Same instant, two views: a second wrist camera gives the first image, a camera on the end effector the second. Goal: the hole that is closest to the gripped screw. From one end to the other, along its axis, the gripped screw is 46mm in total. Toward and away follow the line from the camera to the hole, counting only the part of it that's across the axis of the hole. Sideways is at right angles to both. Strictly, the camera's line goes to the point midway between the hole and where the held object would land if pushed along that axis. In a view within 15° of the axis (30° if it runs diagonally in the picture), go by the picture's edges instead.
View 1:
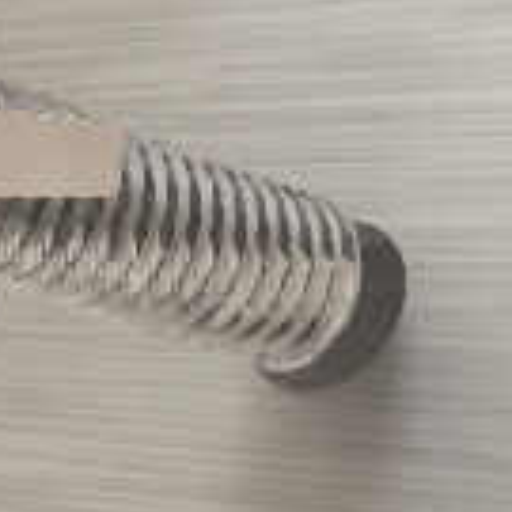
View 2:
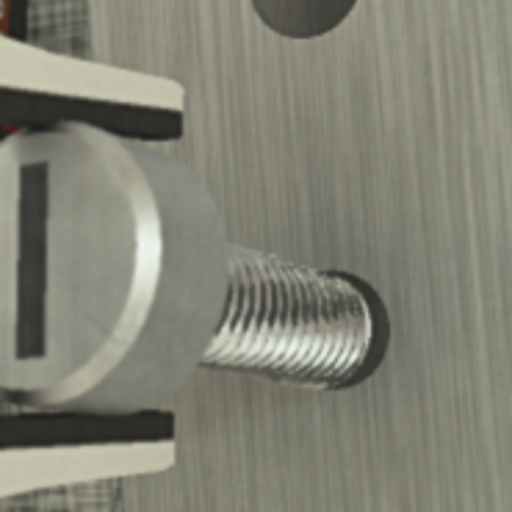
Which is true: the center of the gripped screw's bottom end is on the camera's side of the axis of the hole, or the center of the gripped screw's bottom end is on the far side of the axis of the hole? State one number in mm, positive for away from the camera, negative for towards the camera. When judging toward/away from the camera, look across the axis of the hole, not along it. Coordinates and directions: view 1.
-0.2

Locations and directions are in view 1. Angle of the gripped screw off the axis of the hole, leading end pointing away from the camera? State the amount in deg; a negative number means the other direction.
-2

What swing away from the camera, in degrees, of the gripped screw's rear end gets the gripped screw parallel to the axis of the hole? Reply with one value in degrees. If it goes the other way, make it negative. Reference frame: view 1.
-2
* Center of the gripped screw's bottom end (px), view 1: [298, 284]
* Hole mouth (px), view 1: [324, 305]
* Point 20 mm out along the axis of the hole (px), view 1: [143, 166]
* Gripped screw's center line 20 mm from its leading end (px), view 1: [64, 205]
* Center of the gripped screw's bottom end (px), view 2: [321, 332]
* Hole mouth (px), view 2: [331, 330]
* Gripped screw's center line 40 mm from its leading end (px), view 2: [81, 272]
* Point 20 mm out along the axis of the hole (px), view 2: [267, 330]
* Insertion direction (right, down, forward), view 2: [0.39, 0.03, 0.92]
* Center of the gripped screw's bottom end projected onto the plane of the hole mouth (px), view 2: [331, 332]
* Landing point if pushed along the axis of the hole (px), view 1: [326, 306]

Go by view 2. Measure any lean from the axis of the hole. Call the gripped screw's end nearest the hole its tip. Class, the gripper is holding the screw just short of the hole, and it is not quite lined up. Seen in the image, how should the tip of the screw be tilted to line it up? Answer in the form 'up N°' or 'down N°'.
up 7°
